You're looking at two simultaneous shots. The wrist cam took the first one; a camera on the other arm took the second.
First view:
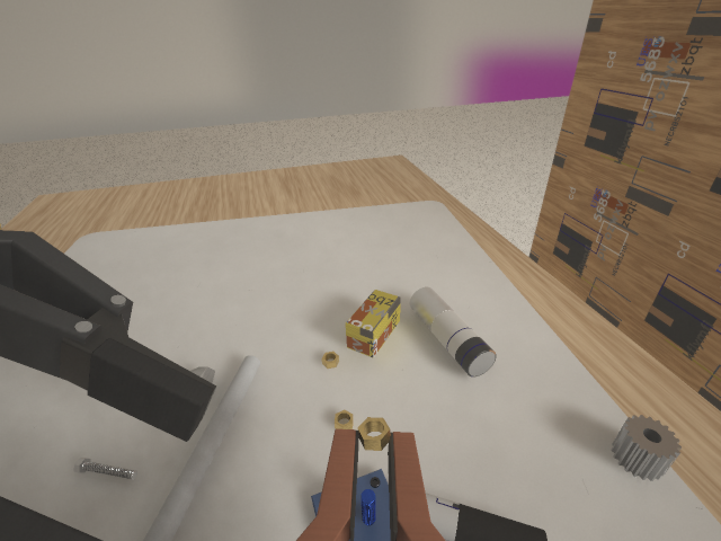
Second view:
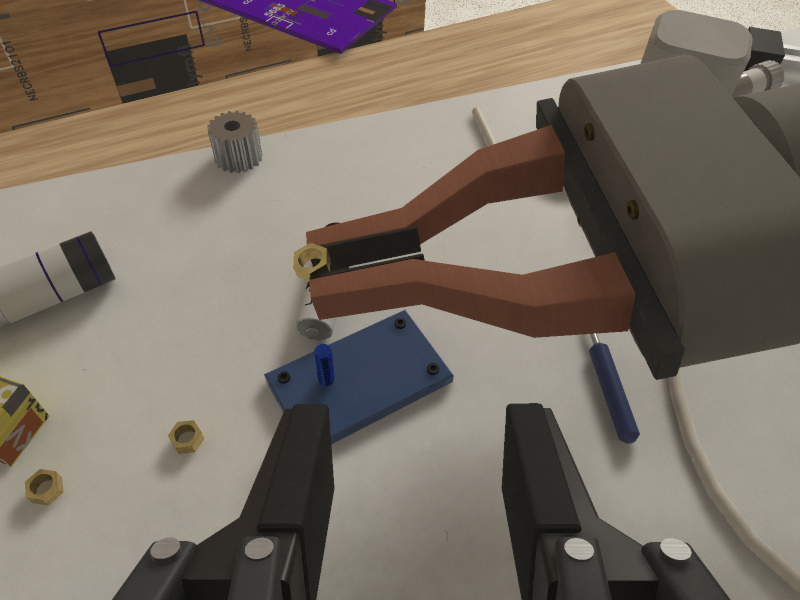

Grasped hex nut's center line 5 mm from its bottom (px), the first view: (373, 428)
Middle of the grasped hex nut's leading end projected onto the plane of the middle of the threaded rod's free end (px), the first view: (375, 496)
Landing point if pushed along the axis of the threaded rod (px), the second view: (322, 342)
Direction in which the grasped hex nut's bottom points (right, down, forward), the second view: [0.14, 0.53, 0.83]
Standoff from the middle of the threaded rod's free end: 38.9 mm
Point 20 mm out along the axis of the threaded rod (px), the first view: (367, 468)
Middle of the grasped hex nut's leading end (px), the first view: (374, 439)

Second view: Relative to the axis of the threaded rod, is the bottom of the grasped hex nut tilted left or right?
Right
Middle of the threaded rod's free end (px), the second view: (323, 350)
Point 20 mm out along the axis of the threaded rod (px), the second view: (318, 315)
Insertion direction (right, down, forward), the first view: [0.02, 0.83, 0.55]
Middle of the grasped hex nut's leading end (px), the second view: (314, 268)

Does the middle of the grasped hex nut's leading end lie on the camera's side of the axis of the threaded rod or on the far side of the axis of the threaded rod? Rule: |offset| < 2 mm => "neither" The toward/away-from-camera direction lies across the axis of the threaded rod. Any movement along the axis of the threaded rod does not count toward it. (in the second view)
Far side
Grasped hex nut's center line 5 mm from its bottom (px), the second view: (310, 258)
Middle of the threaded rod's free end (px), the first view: (368, 496)

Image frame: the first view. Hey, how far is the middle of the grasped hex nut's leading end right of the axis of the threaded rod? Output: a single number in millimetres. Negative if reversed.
3.1

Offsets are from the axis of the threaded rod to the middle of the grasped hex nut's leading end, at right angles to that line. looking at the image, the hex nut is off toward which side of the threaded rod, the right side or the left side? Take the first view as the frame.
the right side
